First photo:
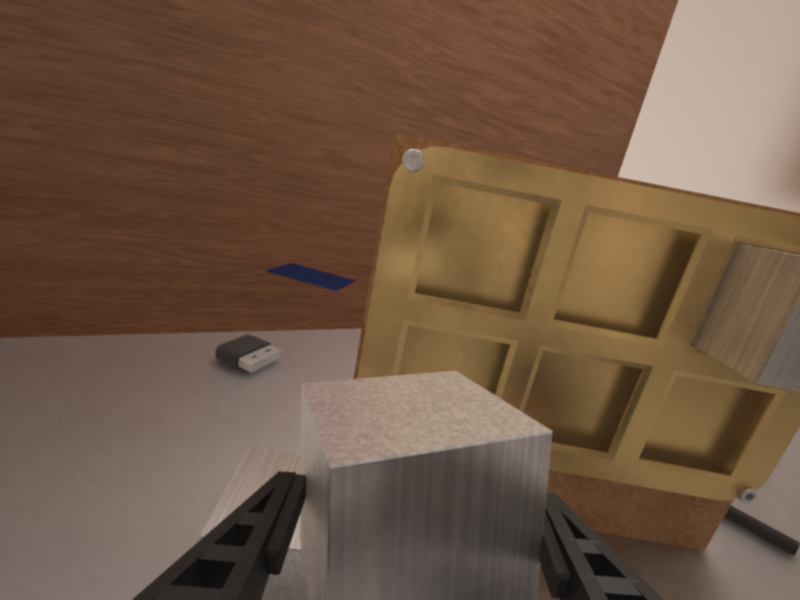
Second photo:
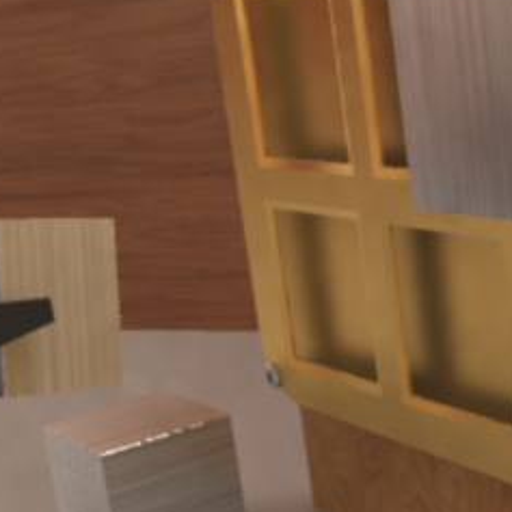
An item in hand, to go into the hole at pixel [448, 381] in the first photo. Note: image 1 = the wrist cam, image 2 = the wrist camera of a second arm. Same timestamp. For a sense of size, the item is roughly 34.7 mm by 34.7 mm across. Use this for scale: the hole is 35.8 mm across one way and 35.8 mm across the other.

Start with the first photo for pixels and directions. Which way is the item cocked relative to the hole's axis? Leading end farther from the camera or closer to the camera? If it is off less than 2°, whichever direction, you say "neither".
Farther
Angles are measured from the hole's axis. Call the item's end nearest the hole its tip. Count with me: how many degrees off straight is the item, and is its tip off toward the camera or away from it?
9 degrees, away from the camera.
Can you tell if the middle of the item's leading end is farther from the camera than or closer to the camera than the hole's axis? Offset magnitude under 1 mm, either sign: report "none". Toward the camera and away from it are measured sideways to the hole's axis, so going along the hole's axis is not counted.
Closer
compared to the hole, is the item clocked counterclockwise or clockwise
counterclockwise
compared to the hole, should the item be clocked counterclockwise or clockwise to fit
clockwise
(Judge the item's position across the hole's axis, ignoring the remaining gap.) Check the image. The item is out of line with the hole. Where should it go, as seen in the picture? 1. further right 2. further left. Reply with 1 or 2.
1
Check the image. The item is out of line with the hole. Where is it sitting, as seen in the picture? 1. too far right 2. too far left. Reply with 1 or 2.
2
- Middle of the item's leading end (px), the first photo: (381, 452)
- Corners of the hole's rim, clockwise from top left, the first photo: (408, 325), (511, 345), (485, 432), (389, 415)
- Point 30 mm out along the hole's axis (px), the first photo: (457, 435)
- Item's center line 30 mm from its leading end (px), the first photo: (441, 550)
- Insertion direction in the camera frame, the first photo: [0.04, -0.30, 0.95]
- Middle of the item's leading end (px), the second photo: (64, 305)
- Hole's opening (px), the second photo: (320, 294)
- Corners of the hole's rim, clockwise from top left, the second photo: (269, 208), (354, 220), (375, 386), (291, 359)
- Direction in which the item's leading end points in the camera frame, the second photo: [0.70, -0.08, 0.71]
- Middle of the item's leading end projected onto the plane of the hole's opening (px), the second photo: (269, 252)
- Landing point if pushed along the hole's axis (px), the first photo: (393, 352)
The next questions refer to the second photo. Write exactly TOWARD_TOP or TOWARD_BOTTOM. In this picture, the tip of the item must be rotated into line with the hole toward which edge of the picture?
TOWARD_TOP
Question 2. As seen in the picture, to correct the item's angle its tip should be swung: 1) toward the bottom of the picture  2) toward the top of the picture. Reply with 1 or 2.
2
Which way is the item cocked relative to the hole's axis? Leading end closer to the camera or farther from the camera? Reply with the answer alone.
Farther
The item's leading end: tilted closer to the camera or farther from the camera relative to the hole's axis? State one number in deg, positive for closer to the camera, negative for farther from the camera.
-23
